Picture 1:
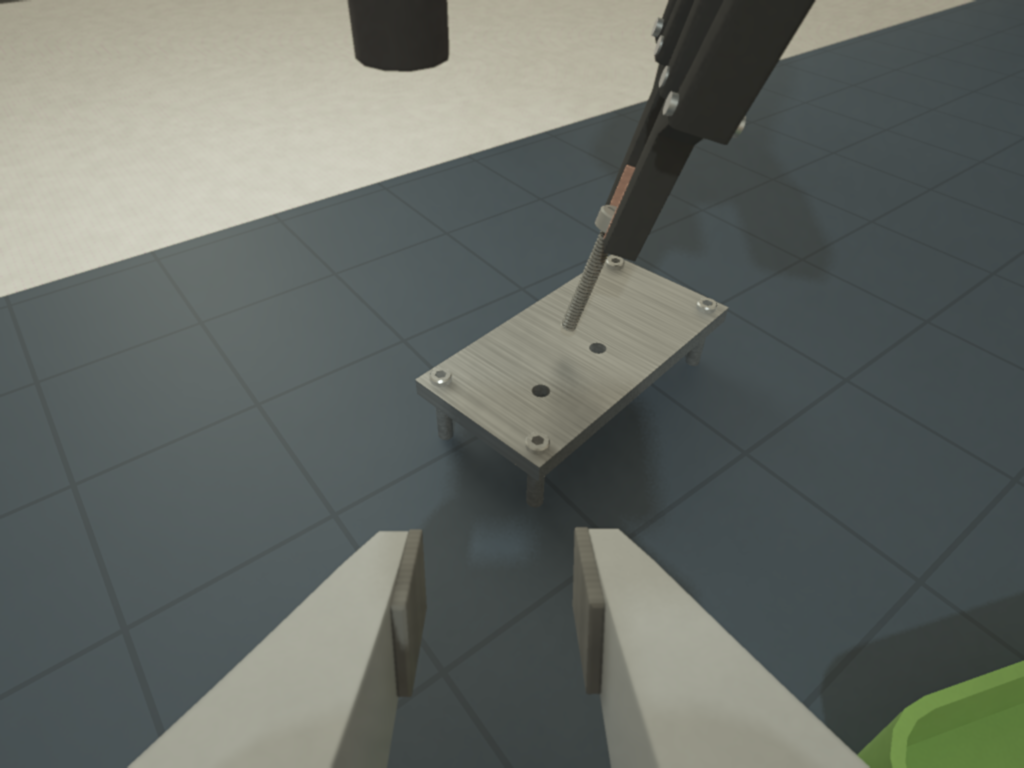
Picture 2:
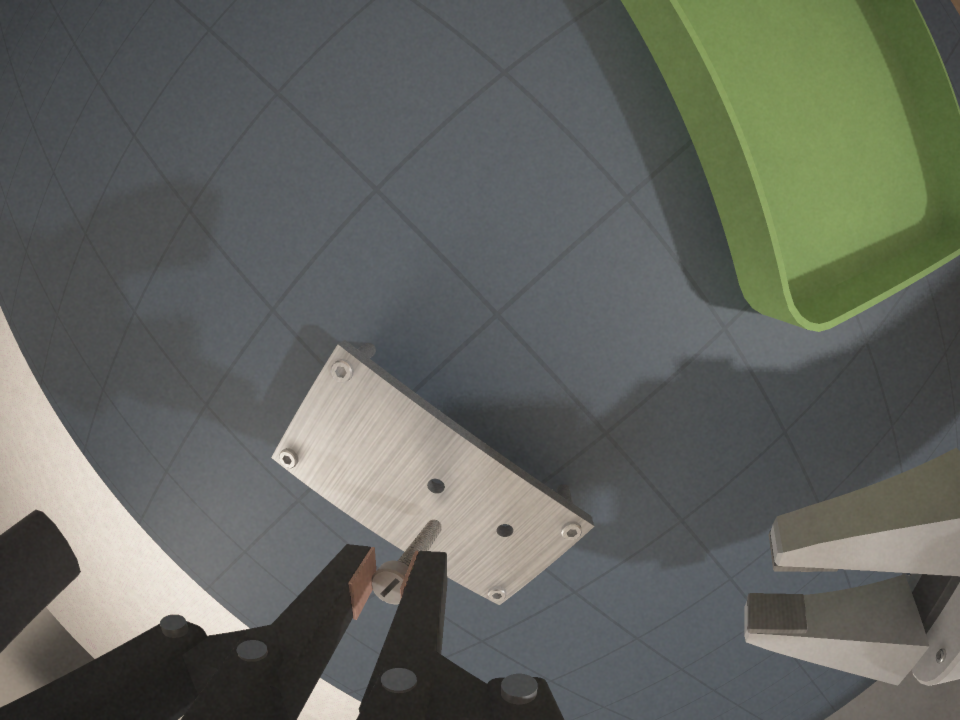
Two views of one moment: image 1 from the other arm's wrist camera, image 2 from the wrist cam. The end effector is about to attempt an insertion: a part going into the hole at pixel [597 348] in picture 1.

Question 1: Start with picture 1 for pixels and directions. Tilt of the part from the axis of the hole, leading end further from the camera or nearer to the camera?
Nearer

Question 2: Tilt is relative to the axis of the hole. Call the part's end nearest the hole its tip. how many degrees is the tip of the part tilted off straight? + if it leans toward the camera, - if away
+6°

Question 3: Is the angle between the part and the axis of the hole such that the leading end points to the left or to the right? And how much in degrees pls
16° left

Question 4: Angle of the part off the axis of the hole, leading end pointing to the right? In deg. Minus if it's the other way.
-16

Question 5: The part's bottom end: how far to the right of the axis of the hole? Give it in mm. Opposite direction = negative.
-10.0

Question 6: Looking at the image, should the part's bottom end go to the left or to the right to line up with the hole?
Right
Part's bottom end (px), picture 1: [567, 327]
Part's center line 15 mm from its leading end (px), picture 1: [585, 287]
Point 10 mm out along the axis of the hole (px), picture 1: [600, 323]
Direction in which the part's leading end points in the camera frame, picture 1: [-0.30, 0.74, 0.60]
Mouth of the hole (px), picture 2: [436, 486]
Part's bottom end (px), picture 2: [434, 526]
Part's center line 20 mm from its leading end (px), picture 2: [415, 552]
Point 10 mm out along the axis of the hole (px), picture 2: [430, 504]
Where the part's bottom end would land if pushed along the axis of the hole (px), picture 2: [438, 511]
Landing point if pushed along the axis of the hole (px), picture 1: [566, 346]
